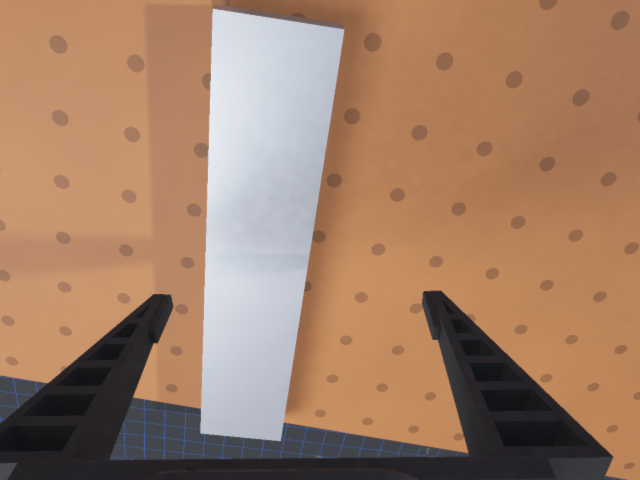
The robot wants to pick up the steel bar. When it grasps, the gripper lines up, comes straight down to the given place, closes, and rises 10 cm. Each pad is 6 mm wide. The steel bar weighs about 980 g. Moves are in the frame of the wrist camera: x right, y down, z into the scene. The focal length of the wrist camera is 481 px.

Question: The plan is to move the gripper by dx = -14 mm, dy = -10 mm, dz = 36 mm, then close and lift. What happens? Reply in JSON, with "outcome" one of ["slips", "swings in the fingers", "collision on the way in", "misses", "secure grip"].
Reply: {"outcome": "secure grip"}

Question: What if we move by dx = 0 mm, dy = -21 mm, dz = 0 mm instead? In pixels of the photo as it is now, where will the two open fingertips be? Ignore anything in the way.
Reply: [172, 238] and [422, 234]

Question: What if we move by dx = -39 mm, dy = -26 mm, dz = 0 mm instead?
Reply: [59, 224] and [308, 221]

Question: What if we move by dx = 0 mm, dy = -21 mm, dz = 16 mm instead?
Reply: [185, 240] and [413, 237]

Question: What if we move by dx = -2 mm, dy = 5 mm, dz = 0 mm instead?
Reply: [166, 314] and [416, 311]

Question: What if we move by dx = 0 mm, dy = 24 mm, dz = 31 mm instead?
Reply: [195, 350] and [405, 348]

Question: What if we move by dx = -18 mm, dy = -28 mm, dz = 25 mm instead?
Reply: [147, 221] and [363, 218]

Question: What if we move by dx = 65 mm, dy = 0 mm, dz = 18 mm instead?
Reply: [355, 294] and [581, 291]

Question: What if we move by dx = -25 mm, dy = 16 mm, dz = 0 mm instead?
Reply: [99, 347] and [348, 344]
